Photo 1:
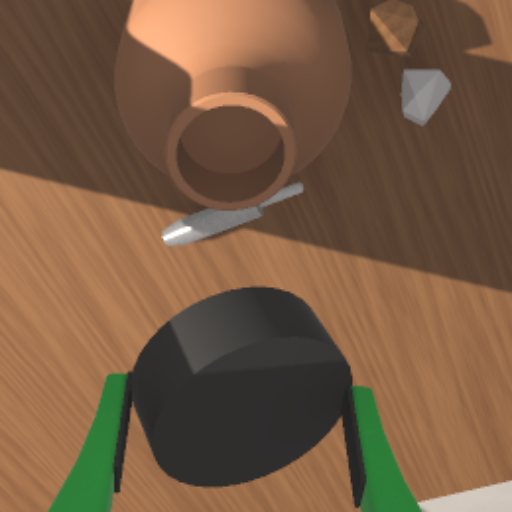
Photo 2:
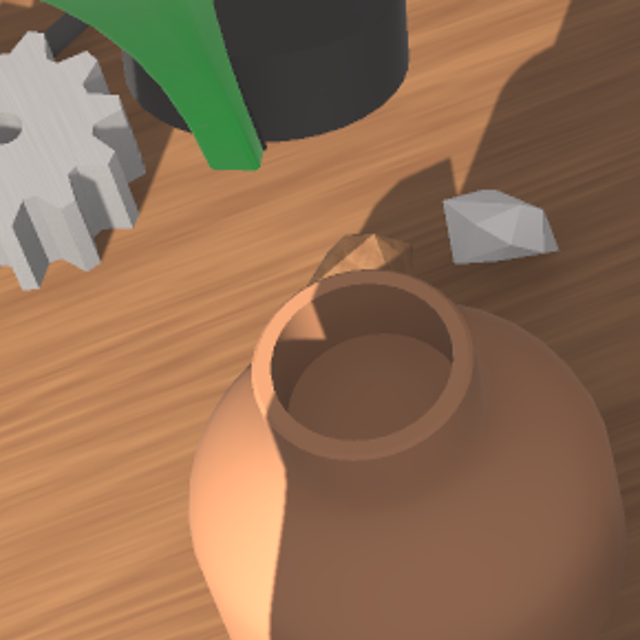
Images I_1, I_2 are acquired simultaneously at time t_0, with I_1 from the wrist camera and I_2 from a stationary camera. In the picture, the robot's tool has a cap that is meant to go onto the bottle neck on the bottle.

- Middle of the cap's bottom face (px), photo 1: [226, 365]
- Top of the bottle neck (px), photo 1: [230, 155]
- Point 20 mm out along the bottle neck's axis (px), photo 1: [229, 194]
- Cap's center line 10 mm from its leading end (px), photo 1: [244, 400]
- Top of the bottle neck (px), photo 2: [361, 361]
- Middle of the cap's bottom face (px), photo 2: [267, 64]
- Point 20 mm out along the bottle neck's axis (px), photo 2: [342, 298]
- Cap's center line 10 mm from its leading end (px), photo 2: [262, 6]
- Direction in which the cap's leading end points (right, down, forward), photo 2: [-0.04, 0.75, 0.66]
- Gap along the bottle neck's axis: 86 mm
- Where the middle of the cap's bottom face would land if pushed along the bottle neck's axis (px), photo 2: [360, 361]
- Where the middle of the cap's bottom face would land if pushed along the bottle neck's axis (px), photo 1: [229, 155]
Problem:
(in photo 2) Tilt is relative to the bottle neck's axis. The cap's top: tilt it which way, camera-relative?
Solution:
Toward the camera.
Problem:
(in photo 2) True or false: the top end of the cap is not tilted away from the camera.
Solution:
False
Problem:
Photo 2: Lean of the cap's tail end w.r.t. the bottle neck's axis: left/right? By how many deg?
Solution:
10° right
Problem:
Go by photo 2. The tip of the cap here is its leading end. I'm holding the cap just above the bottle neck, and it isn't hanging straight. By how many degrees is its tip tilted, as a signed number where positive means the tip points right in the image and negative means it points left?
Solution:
-10°
